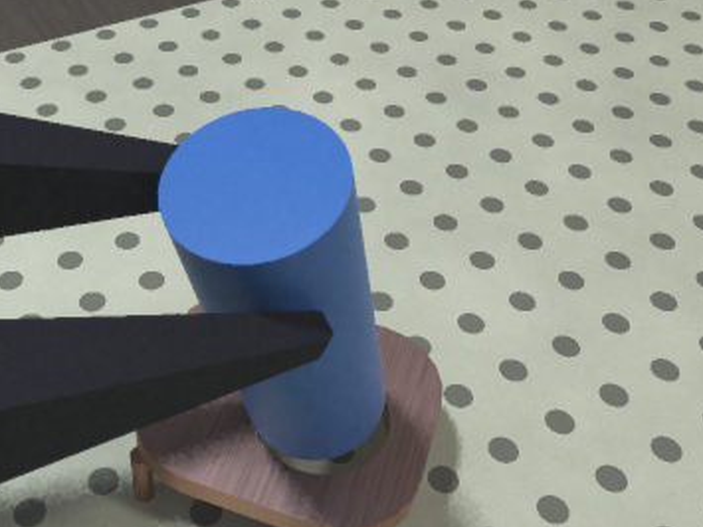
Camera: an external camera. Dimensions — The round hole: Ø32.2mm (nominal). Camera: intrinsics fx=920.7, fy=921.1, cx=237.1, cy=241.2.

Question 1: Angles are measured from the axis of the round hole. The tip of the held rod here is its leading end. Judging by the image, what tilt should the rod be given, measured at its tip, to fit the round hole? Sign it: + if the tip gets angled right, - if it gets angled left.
-10°

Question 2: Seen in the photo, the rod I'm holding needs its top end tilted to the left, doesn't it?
No

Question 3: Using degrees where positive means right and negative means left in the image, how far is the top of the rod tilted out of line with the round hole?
-10°

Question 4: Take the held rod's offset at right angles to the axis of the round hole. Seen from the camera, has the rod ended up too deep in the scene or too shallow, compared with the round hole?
Too shallow

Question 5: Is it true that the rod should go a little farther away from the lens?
Yes

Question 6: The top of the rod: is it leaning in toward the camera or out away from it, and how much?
In toward the camera, 12 degrees

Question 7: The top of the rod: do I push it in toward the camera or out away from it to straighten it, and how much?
Out away from the camera, 12 degrees

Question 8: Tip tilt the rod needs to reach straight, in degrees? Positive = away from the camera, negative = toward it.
-12°

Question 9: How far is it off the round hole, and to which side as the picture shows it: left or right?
2 mm to the left

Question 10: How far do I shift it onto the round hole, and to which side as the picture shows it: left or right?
2 mm to the right

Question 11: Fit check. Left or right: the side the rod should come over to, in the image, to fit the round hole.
Right
